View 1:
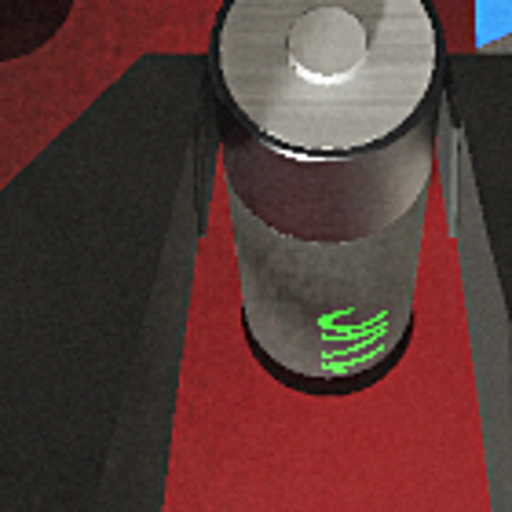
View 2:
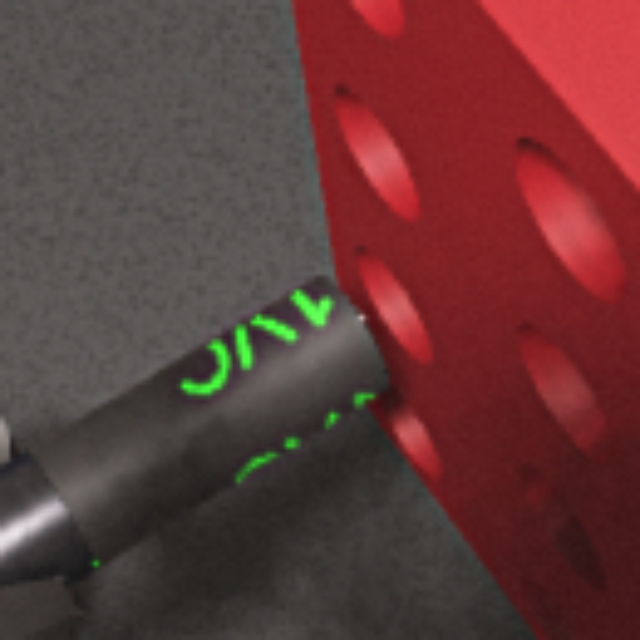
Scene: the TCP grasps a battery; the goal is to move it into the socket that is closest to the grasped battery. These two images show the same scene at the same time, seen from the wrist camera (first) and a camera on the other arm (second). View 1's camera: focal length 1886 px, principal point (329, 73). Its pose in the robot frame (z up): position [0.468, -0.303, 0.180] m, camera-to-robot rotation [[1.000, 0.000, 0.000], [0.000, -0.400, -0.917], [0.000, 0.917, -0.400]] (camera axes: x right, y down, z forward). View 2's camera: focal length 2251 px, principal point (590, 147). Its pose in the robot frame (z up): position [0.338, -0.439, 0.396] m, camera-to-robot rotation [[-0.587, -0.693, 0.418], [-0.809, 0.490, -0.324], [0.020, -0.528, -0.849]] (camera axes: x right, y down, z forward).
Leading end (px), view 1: (327, 295)
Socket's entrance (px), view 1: (328, 311)
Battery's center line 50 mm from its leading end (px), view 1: (327, 122)
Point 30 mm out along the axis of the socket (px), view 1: (328, 223)
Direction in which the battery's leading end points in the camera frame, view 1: [0.00, 0.40, 0.92]
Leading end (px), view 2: (355, 330)
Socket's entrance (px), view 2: (394, 306)
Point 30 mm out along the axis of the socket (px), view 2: (206, 421)
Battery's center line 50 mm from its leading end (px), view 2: (30, 529)
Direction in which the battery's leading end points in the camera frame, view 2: [0.81, -0.49, 0.32]
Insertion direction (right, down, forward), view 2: [0.81, -0.49, 0.32]
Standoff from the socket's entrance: 6.4 mm
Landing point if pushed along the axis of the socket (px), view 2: (394, 306)
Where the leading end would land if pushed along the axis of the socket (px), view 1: (328, 312)
